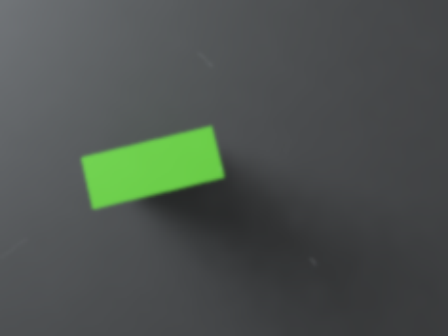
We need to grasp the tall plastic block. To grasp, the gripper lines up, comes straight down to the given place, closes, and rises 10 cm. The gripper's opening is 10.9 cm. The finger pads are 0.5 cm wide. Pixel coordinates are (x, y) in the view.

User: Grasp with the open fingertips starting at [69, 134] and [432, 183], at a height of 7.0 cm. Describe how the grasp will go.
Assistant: A finger catches its edge, and pushes it aside.
